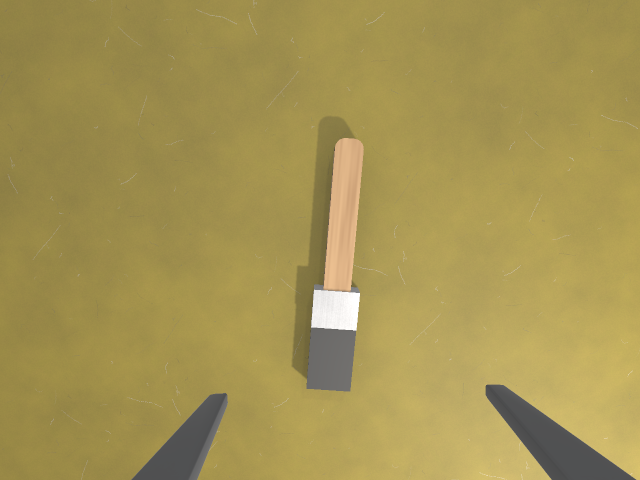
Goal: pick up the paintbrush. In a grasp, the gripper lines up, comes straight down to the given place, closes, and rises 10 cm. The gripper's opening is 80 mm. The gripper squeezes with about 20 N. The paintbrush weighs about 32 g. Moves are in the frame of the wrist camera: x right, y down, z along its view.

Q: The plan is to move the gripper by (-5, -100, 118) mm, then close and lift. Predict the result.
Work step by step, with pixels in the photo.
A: Open fingertips: (267, 160) and (392, 156)
Their height above the table: 7 mm
Way in: clear.
The fingers overlap it by 5 mm from their tips.
Width at the pads: 17 mm
Once gripped, the pads press on it head-on.
Weight: about 32 g
Center of mass: (337, 282), 82 mm horizontally from the middle of where it's gripped
The pads can hold that.
Answer: It's held firmly, and lifts cleanly.
